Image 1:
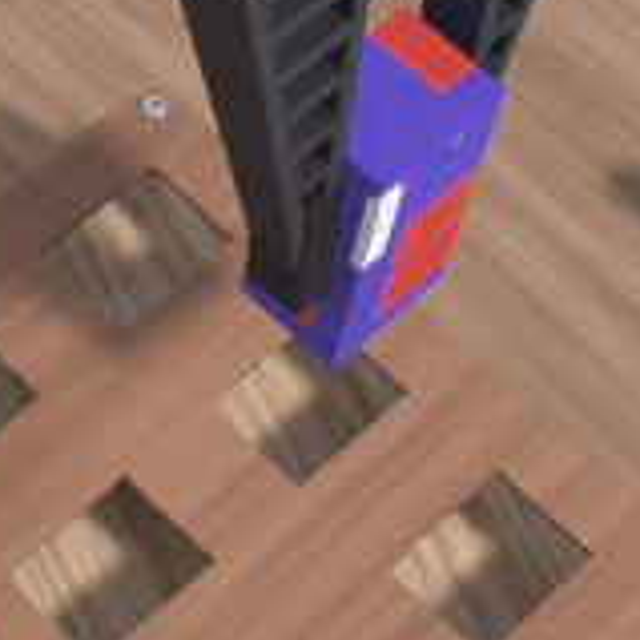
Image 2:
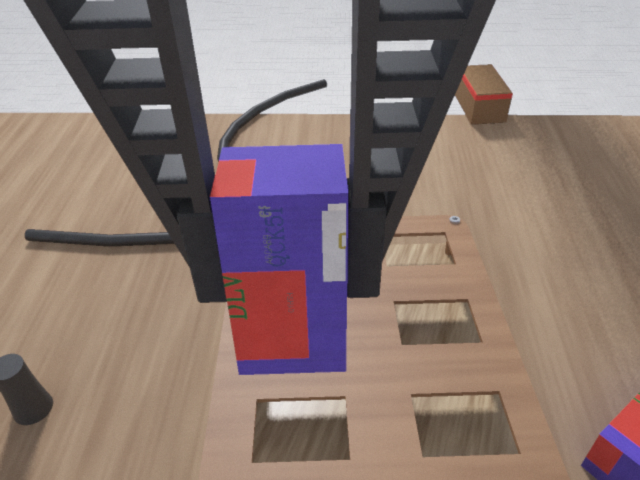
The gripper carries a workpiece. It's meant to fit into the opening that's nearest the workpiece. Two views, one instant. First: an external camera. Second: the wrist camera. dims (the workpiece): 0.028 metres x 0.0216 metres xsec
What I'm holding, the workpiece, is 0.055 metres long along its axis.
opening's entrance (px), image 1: [309, 397]
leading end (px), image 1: [341, 282]
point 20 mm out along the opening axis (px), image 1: [324, 343]
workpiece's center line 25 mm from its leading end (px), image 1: [364, 202]
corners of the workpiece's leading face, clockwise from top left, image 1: [240, 288], [350, 198], [441, 276], [331, 370]
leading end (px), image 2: [293, 342]
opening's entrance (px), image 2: [301, 427]
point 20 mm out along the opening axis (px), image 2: [298, 387]
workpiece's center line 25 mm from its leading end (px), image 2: [288, 273]
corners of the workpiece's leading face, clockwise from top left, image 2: [245, 316], [341, 313], [346, 371], [238, 375]
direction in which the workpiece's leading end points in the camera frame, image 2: [0.02, 0.80, 0.60]
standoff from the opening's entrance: 39.5 mm
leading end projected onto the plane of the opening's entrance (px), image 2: [299, 428]
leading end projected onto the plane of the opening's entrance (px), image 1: [310, 395]
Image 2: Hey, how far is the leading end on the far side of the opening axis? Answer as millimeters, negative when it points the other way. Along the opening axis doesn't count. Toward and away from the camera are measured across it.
-0.3
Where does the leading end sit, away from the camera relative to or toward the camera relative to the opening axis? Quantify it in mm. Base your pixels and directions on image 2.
0.3 mm toward
